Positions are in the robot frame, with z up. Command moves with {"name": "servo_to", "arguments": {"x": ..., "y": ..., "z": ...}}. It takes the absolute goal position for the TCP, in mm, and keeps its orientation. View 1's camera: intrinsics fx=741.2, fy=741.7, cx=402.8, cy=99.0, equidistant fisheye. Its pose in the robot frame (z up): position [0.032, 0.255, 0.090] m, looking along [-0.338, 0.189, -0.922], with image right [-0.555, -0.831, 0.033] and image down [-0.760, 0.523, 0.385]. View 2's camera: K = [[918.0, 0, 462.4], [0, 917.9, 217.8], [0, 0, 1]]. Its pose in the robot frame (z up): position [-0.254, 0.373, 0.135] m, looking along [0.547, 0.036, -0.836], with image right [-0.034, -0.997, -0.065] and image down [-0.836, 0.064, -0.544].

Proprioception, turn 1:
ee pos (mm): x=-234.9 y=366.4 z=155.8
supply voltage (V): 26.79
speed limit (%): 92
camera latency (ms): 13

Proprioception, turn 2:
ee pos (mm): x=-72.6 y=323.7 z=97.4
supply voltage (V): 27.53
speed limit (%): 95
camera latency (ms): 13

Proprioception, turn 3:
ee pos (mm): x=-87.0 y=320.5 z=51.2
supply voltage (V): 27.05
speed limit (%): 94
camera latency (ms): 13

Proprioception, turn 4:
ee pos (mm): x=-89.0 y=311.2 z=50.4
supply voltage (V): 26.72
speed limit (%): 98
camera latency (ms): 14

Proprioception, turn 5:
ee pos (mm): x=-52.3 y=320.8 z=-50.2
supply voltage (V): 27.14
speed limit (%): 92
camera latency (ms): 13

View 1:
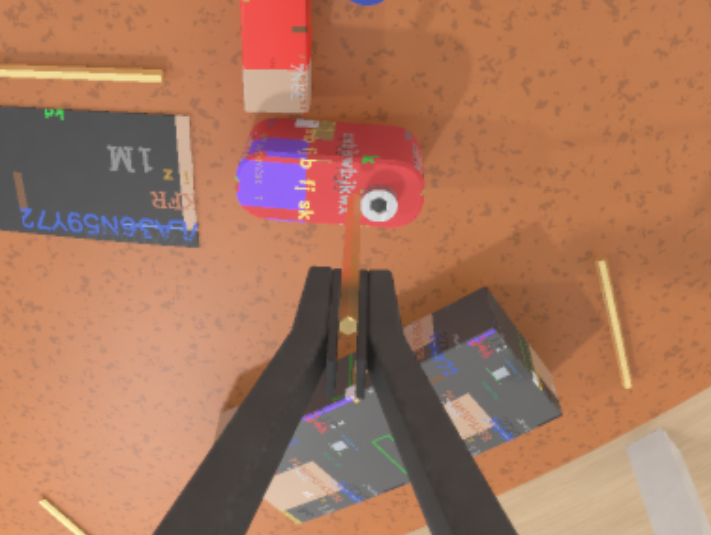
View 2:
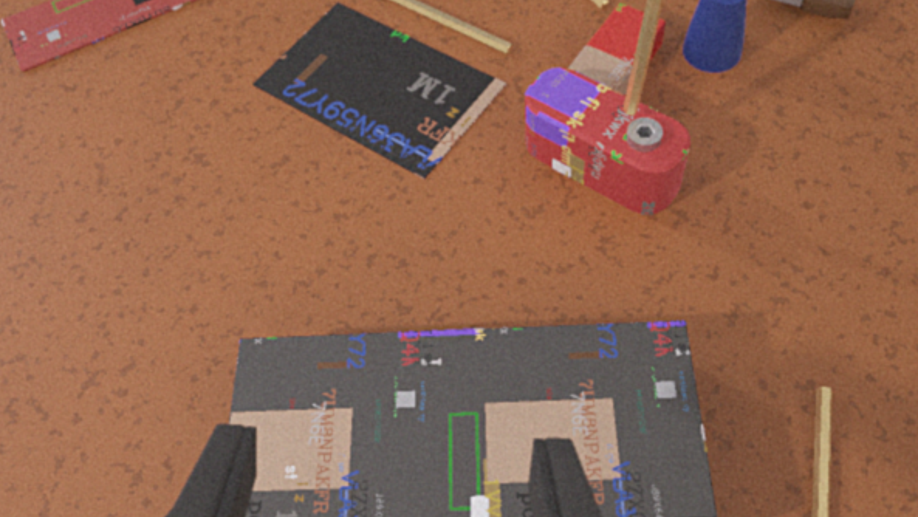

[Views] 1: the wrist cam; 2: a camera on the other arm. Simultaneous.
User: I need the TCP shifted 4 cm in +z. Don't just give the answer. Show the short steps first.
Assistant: Now at x=-52.3 y=320.8 z=-50.2
Move by x=0.0 y=0.0 z=40.0
x: -52.3 + 0.0 = -52.3
y: 320.8 + 0.0 = 320.8
z: -50.2 + 40.0 = -10.2
Answer: {"name": "servo_to", "arguments": {"x": -52.3, "y": 320.8, "z": -10.2}}
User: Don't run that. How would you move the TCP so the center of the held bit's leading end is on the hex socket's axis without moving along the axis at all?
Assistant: {"name": "servo_to", "arguments": {"x": -59.4, "y": 316.6, "z": -50.2}}
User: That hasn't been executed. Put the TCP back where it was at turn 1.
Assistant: {"name": "servo_to", "arguments": {"x": -234.9, "y": 366.4, "z": 155.8}}
